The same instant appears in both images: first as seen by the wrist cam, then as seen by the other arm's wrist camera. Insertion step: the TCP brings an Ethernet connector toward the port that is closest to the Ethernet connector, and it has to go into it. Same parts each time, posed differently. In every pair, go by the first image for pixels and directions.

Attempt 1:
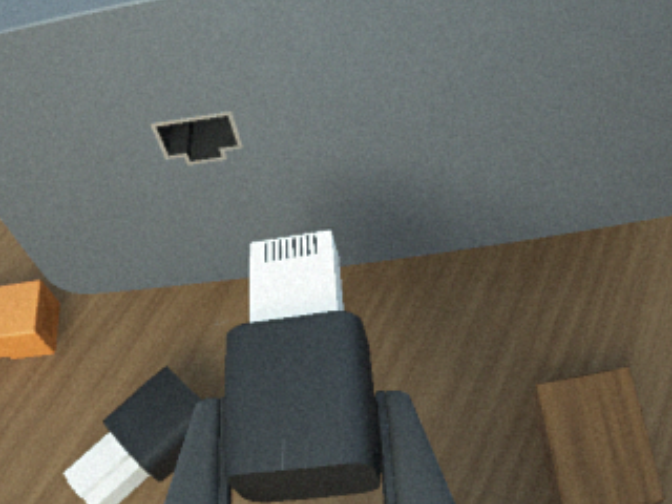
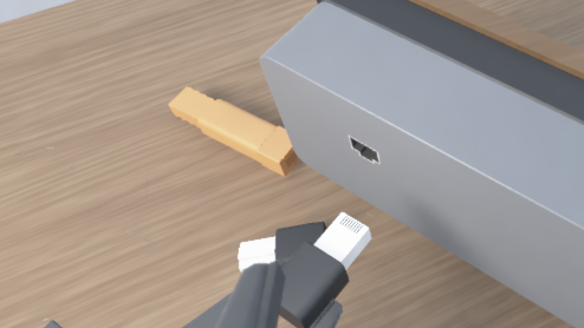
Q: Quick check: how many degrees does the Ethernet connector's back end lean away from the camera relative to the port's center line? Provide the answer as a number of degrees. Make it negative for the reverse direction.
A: -2

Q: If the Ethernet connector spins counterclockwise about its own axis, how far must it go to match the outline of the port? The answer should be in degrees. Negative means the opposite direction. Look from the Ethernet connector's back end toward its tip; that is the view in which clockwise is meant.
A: -3

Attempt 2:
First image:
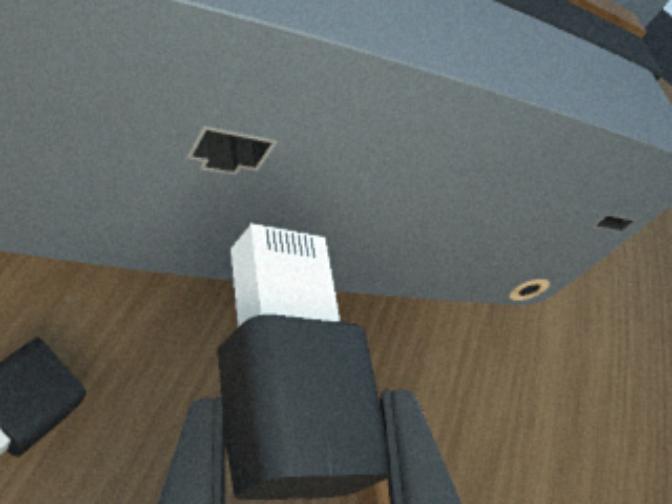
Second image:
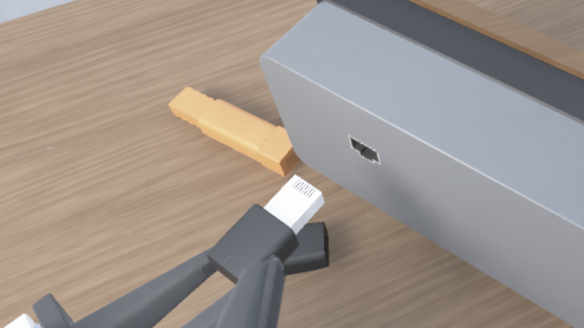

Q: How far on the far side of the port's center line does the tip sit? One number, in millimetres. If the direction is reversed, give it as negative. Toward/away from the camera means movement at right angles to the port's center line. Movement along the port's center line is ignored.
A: -10

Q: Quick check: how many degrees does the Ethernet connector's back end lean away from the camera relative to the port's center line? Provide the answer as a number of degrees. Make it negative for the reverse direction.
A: -1

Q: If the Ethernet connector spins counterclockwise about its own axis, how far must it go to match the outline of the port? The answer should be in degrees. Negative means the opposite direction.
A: 2

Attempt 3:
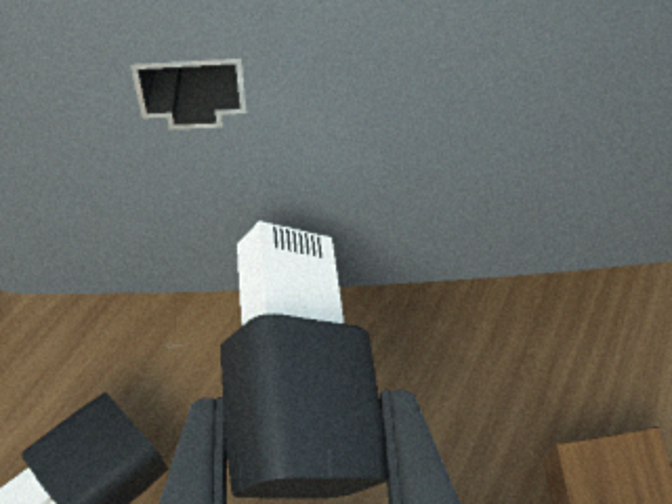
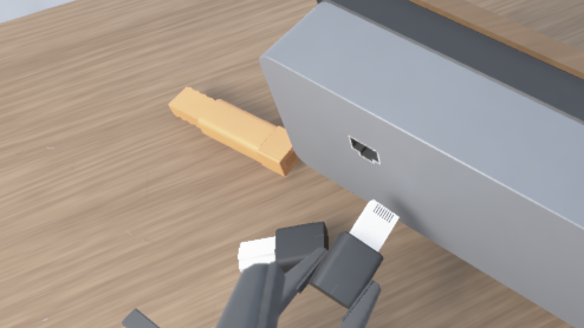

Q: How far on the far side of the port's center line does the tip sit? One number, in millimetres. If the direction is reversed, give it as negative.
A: 21

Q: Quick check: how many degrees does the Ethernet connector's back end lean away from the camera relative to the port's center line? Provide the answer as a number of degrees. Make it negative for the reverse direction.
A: 8

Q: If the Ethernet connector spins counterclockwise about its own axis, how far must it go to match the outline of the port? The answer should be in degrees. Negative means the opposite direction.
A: 32
